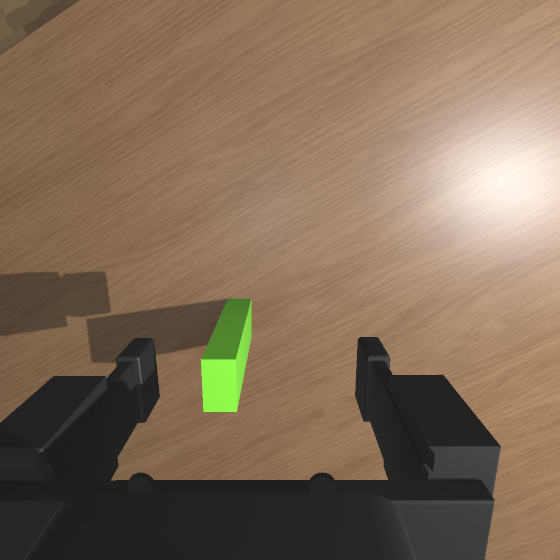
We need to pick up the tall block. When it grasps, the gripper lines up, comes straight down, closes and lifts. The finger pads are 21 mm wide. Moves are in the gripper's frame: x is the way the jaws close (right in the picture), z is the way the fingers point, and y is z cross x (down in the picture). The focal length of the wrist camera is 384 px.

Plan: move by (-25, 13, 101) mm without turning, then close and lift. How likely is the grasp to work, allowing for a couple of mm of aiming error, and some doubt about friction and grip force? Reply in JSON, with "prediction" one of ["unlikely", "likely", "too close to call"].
{"prediction": "too close to call"}
